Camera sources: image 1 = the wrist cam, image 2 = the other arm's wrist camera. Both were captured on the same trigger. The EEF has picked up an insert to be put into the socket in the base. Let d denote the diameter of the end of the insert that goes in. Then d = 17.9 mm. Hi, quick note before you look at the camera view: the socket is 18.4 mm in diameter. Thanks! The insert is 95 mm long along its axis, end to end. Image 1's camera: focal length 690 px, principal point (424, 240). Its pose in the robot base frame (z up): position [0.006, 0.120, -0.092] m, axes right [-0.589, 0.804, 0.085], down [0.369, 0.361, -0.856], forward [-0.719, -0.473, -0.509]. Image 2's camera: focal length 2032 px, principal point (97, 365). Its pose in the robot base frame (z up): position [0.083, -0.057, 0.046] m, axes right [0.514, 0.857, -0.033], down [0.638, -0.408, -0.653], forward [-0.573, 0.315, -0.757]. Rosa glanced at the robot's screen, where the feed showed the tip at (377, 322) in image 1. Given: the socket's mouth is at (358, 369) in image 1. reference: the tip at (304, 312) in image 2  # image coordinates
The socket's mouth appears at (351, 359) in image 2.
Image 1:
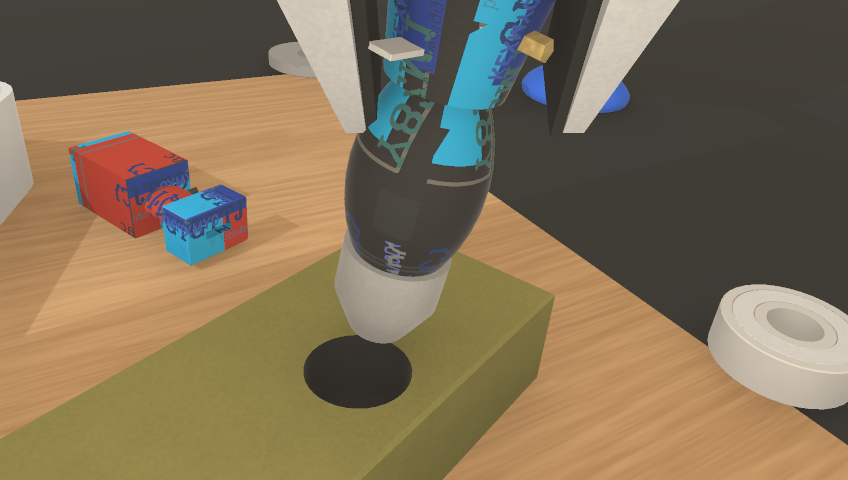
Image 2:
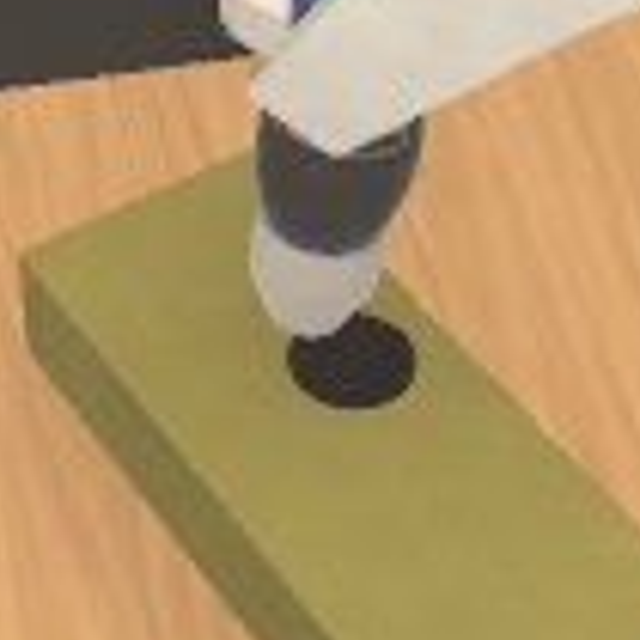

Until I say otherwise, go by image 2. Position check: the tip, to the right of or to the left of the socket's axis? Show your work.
Tip at (304, 312), socket at (351, 359)
Gap along the axis ≈ 4.0 mm
Pushed straight in, it lands at (303, 331)
Its miss has a component of 50.5 px to the left
Scale that way ≈ 7.09 px/mm
Offset = 50.5 / 7.09 = 7.1 mm
So: left
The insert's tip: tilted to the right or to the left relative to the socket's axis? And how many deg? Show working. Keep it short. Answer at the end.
Tip at (304, 312)
20 mm back along its center line: (326, 200)
If it were straight, that would be at (311, 212)
The difference has a component of 14.6 px to the right
At about 7.48 px/mm, that's 14.6 / 7.48 = 2.0 mm
Its top leans asin(2.0 / 20) = 6° that way, so its tip points to the left
So: 6° left
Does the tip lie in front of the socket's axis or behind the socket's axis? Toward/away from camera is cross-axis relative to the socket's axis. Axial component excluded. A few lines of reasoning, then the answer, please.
Image 2: tip at (304, 312), socket at (351, 359)
Image 1: tip at (377, 322), socket at (358, 369)
Let g be the gap along the axis, d the offset away from image 2's camera, and s the offset to the right in image 2
s ≈ -7.1 mm
In image 2 it looks 6.0 mm out along the axis: 0.66 g + 0.75 d + 0.01 s = 6.0
In image 1 it looks 3.0 mm across the axis (right is positive): 0.98 d + 0.21 s = 3.0
Solving: g = 4.0 mm, d = 4.6 mm
So: behind
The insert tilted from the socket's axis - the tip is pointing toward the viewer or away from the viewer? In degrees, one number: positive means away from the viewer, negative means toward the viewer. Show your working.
Tip at (304, 312)
20 mm back along its center line: (326, 200)
If it were straight, that would be at (311, 212)
The difference has a component of 14.6 px away from the viewer
At about 5.25 px/mm, that's 14.6 / 5.25 = 2.8 mm
Its top leans asin(2.8 / 20) = 8° that way, so its tip points toward the viewer
So: -8
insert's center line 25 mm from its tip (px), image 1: (410, 204)
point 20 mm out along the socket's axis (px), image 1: (362, 270)
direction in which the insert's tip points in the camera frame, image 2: [-0.08, 0.74, 0.67]
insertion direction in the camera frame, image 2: [0.03, 0.65, 0.76]
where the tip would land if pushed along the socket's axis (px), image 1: (376, 340)
